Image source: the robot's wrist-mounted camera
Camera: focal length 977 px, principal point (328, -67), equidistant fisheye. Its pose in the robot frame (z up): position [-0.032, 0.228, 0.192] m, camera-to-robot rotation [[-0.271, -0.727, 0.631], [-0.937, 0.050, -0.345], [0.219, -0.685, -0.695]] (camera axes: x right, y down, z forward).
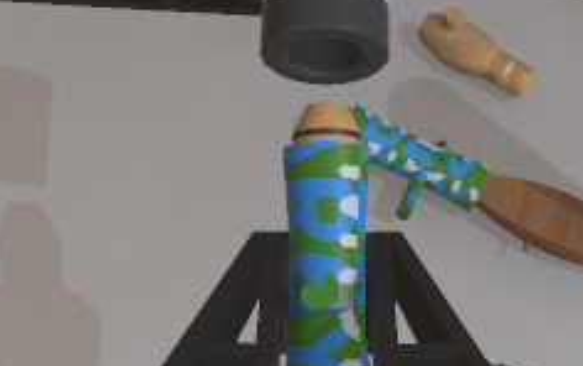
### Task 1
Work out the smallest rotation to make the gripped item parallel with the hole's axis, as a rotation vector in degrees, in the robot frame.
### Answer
[3, 9, -3]
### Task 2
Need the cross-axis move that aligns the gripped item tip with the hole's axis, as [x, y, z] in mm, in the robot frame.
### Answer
[-0.7, 2.0, 6.6]
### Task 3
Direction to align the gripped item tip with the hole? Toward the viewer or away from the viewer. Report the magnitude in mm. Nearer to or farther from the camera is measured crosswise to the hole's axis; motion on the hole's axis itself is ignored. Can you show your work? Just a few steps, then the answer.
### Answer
Tip at (326, 107), hole at (324, 58)
Gap along the axis ≈ 3.8 mm
Pushed straight in, it lands at (326, 81)
Its miss has a component of 23.6 px away from the viewer
Scale that way ≈ 3.4 px/mm
Offset = 23.6 / 3.4 = 6.9 mm
Answer: Toward, 6.9 mm
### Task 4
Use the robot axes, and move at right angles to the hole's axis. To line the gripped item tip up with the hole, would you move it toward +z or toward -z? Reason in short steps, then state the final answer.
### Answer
Move to the right ≈ -0.3 mm, along [-0.28, -0.94, 0.21]
Move away from the viewer ≈ -6.9 mm, along [0.11, -0.25, -0.96]
z: -0.3 × 0.21 + -6.9 × -0.96 = 6.6 mm
Answer: +z
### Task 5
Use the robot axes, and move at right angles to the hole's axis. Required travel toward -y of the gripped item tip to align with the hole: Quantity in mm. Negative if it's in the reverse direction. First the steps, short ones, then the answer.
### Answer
Move to the right ≈ -0.3 mm, along [-0.28, -0.94, 0.21]
Move away from the viewer ≈ -6.9 mm, along [0.11, -0.25, -0.96]
y: -0.3 × -0.94 + -6.9 × -0.25 = 2.0 mm
Answer: -2.0
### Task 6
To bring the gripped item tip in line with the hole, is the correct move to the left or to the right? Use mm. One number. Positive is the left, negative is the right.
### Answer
0.3
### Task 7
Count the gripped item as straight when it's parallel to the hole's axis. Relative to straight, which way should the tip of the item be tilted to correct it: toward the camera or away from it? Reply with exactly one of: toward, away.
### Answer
away
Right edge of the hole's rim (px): (364, 58)
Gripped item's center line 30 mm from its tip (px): (327, 335)
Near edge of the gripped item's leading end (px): (326, 102)
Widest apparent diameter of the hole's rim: 79 px
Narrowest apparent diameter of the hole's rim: 36 px
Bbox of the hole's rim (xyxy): [285, 39, 364, 75]
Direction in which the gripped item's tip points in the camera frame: [-0.01, -0.91, 0.42]
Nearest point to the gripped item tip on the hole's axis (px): (324, 84)
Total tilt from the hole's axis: 10 degrees
